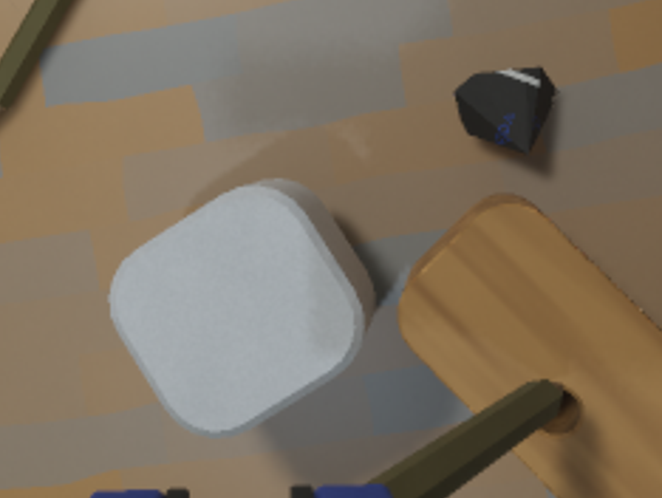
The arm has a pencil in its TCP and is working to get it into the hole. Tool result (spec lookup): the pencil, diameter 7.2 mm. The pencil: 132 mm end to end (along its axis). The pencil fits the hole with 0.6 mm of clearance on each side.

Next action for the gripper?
Swing the pencil's rear end 18° right, pivoting on its leading end. Shift the pencil 0.62 cm down in the image. Then slide it straight in.
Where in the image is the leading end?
[561, 385]
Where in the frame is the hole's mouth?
[556, 412]
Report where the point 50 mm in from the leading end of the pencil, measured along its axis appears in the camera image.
[474, 445]
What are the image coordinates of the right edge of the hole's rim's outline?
[580, 413]
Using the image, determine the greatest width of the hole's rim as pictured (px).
48 px
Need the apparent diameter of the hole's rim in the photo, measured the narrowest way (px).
46 px
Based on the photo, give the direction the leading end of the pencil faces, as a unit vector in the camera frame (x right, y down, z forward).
[0.45, -0.02, 0.89]
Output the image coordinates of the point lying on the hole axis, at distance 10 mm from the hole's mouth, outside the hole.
[560, 423]
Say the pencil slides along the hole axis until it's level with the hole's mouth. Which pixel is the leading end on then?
[558, 377]
